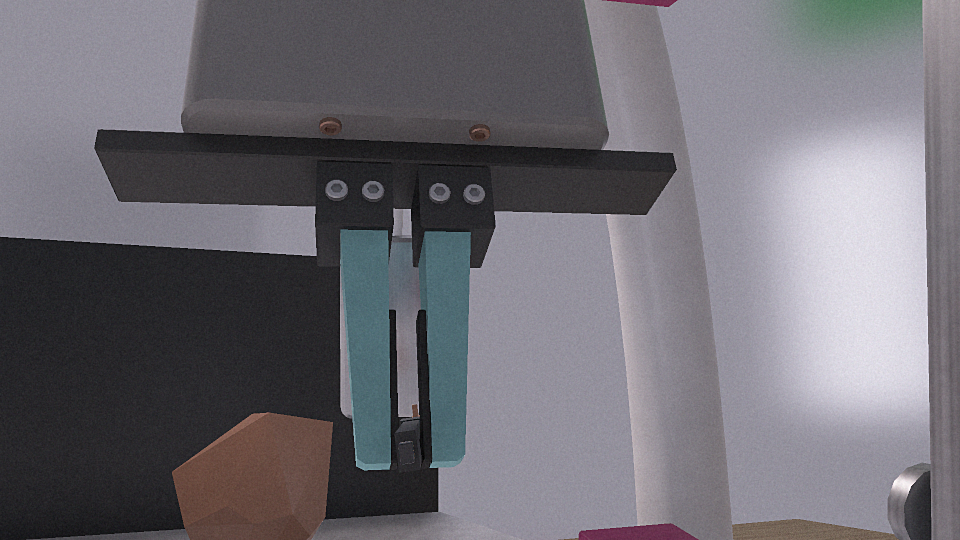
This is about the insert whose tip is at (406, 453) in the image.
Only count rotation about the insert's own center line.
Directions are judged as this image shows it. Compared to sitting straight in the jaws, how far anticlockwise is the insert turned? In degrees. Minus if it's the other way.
7

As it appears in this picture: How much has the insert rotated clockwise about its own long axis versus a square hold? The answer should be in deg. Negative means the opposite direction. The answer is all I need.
-7
